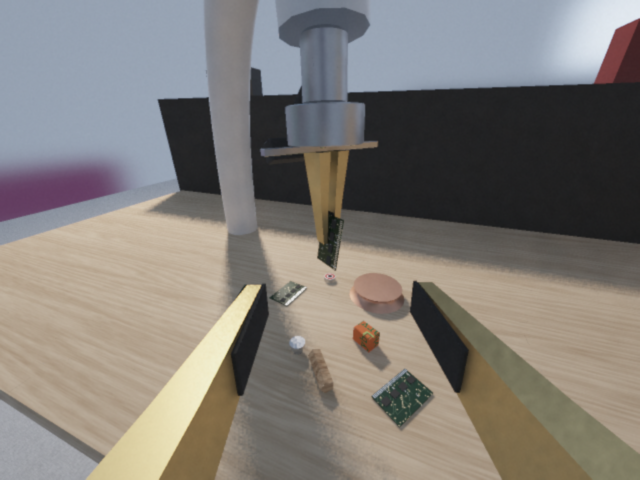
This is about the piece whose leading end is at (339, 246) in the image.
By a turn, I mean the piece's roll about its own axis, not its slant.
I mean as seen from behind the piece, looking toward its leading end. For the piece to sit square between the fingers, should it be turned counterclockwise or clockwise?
clockwise
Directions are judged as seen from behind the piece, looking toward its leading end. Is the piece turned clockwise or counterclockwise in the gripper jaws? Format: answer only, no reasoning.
counterclockwise
